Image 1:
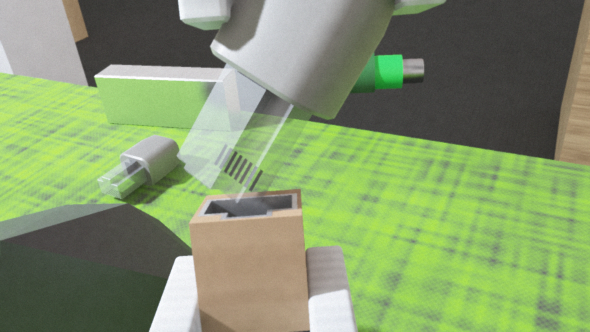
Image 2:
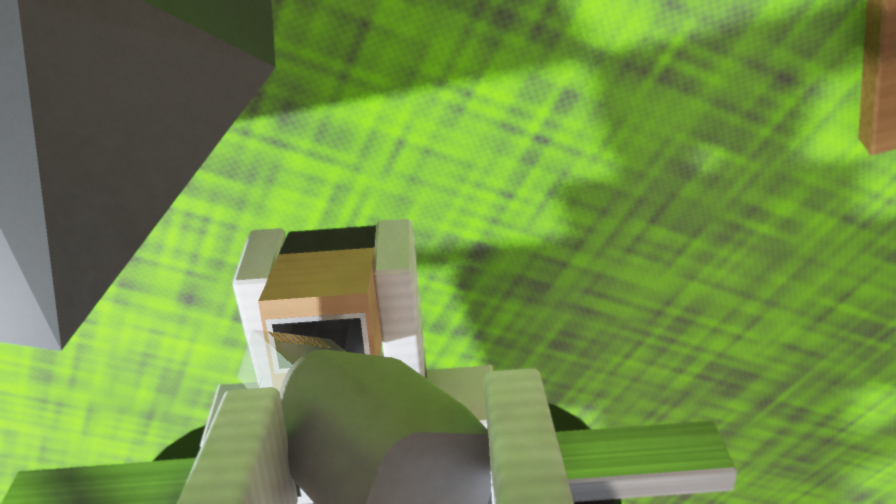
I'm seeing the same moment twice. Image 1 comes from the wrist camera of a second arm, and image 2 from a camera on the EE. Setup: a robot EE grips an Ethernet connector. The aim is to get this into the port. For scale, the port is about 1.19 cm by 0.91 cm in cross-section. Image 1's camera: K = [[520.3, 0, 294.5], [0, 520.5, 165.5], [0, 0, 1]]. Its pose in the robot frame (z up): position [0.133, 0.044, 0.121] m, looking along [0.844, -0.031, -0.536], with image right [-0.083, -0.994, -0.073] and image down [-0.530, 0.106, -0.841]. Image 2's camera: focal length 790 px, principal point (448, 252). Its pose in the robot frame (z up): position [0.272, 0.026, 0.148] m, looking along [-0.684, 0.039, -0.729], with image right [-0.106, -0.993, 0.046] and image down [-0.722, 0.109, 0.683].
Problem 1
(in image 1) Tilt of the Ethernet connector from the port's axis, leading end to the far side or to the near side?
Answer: far side
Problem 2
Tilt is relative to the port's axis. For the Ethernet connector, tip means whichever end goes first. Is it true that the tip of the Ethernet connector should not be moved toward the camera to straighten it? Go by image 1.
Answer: No
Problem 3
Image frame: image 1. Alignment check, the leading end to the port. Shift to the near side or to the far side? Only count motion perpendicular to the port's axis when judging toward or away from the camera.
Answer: near side
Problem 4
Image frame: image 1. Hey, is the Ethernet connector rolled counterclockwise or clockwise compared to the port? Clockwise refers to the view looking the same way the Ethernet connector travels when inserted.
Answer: clockwise
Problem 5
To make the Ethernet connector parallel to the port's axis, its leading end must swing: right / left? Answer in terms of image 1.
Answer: right
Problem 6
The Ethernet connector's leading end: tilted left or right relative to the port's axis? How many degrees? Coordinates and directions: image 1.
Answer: left, 33.9°
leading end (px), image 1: (218, 180)
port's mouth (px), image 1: (249, 204)
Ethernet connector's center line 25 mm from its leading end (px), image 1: (309, 19)
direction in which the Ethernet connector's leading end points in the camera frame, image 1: [-0.50, 0.85, 0.18]
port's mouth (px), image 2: (319, 343)
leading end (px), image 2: (284, 357)
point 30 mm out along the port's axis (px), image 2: (282, 489)
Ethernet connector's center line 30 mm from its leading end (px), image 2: (411, 470)
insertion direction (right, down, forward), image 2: [-0.03, -0.38, 0.92]
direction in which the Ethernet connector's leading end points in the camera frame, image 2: [-0.59, -0.28, 0.76]
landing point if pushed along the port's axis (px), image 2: (289, 343)
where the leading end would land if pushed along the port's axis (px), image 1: (221, 205)
